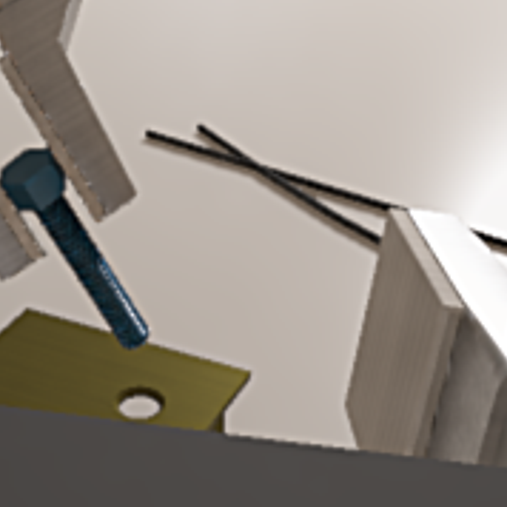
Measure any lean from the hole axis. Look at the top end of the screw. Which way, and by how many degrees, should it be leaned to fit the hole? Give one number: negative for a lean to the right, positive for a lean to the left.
-24.0°
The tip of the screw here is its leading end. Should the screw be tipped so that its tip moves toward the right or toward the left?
Its tip should move toward the left.
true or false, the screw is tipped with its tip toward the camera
false
